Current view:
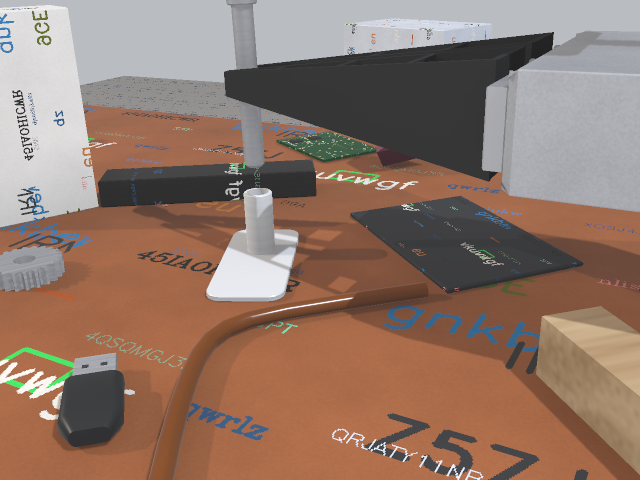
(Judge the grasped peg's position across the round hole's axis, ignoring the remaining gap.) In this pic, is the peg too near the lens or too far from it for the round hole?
Too far
